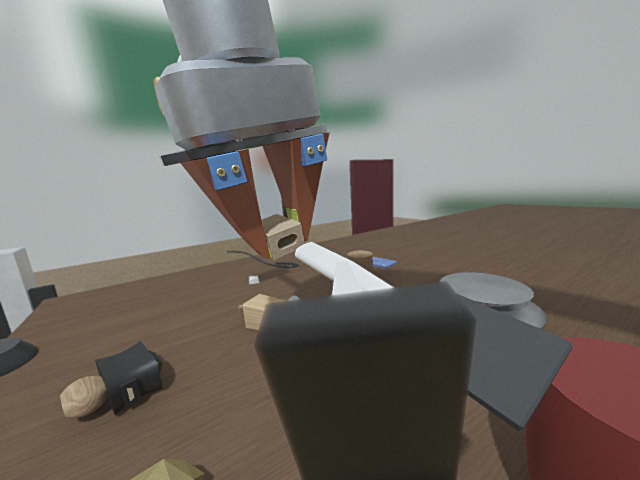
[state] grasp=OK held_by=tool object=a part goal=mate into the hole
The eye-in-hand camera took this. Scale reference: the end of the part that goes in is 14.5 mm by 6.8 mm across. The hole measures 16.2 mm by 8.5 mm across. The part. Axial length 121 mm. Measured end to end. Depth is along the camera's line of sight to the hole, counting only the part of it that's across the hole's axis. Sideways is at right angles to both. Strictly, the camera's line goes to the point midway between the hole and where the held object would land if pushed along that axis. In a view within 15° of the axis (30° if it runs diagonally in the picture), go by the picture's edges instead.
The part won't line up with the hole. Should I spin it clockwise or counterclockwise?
Spin it 7° clockwise.
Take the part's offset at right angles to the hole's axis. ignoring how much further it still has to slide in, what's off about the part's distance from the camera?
it's too close
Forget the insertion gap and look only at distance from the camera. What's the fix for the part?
Move it away from the camera.
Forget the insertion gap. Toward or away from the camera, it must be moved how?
Away from the camera
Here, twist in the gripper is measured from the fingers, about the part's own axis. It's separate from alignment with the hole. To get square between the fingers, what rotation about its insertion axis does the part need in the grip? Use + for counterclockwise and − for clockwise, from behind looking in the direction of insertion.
-7°
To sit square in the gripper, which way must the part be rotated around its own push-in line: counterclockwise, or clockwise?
It must be rotated clockwise, by 7 degrees.
